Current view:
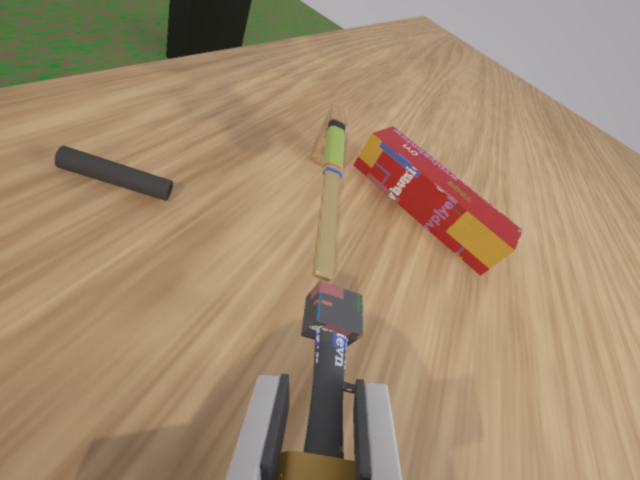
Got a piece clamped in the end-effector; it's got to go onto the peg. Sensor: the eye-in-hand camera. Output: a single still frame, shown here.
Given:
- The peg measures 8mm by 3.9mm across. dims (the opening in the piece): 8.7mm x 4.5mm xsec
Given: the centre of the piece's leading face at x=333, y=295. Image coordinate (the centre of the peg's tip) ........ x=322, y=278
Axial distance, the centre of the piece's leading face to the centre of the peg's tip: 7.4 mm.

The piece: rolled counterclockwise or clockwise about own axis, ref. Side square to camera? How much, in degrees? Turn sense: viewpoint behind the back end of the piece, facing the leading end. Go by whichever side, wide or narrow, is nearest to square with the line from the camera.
clockwise, 25°
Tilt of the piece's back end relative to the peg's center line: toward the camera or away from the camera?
away
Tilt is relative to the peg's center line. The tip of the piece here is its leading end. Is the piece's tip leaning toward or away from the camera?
It's leaning toward the camera.
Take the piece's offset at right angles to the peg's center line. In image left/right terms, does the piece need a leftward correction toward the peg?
Yes
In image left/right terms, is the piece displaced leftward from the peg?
No
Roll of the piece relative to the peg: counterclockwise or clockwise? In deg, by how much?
clockwise, 2°
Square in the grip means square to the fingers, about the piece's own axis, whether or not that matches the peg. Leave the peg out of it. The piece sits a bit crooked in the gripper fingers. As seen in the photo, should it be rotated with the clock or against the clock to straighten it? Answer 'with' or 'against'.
against
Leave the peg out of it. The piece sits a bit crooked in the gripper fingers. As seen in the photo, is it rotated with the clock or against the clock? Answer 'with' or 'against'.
with
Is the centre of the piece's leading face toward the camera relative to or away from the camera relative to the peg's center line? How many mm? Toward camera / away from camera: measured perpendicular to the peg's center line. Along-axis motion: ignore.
toward, 1 mm
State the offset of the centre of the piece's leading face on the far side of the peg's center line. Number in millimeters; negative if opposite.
-1
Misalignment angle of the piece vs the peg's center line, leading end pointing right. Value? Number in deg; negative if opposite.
0
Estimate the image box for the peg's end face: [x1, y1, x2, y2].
[314, 274, 330, 281]
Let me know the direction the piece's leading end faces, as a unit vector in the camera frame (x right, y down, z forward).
[0.08, -0.75, 0.65]
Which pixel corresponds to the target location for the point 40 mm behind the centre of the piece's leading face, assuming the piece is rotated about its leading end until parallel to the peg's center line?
x=325, y=429
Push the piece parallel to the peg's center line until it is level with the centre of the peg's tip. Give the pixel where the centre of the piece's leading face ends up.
x=334, y=278
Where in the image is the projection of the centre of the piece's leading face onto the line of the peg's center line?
x=320, y=295
